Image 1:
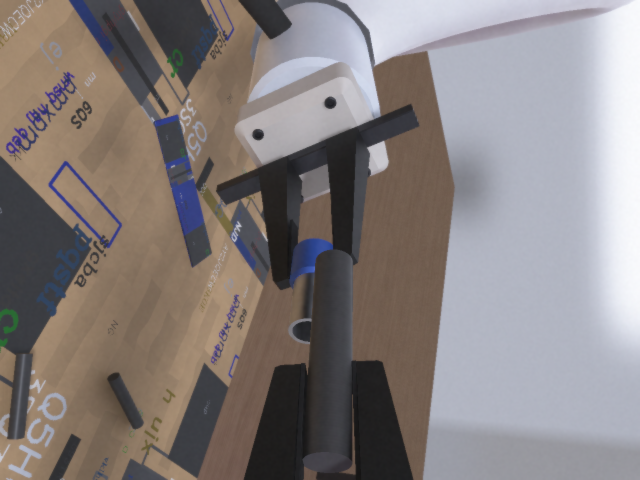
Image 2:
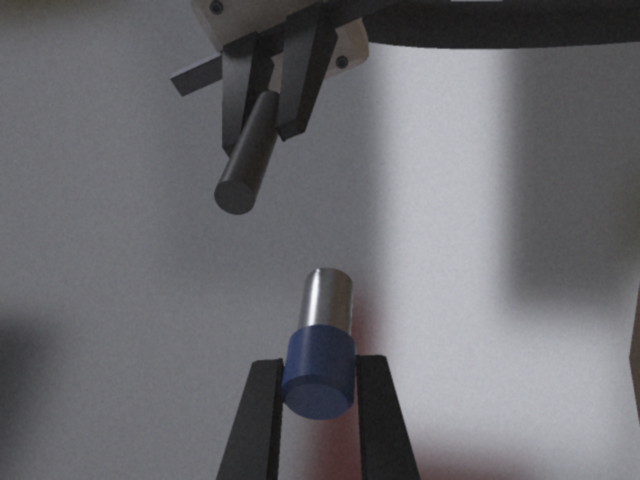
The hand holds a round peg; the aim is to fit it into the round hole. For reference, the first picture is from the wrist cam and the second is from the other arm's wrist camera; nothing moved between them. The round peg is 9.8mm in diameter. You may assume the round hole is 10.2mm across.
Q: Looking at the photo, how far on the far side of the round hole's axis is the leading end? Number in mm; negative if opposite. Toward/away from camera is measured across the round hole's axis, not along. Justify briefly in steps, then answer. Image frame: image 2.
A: Image 2: leading end at (234, 197), round hole at (328, 285)
Image 1: leading end at (334, 262), round hole at (308, 331)
Let g be the gap along the axis, d the offset away from image 2's camera, and s the offset to the right in image 2
s ≈ -27.1 mm
In image 2 it looks 18.1 mm out along the axis: 0.7 g - 0.7 d - 0.1 s = 18.1
In image 1 it looks -18.3 mm out along the axis: 0.79 g + 0.43 d + 0.43 s = -18.3
Solving: g = 2.3 mm, d = -19.7 mm
Answer: -19.7

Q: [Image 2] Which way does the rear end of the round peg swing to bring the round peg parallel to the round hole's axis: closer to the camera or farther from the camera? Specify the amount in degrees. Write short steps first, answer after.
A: Leading end at (234, 197)
50 mm back along its center line: (270, 109)
If it were straight, that would be at (268, 102)
The difference has a component of 5.9 px farther from the camera
At about 2.97 px/mm, that's 5.9 / 2.97 = 2.0 mm
Its rear end leans asin(2.0 / 50) = 2° that way, so its leading end points closer to the camera
Answer: closer, 2°
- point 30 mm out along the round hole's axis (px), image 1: (301, 422)
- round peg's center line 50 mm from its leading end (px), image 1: (327, 450)
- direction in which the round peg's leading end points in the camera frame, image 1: [0.04, -0.71, 0.70]
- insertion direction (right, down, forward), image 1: [0.05, -0.68, 0.73]
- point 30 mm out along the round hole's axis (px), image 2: (336, 215)
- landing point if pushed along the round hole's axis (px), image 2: (232, 203)
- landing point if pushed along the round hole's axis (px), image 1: (334, 256)
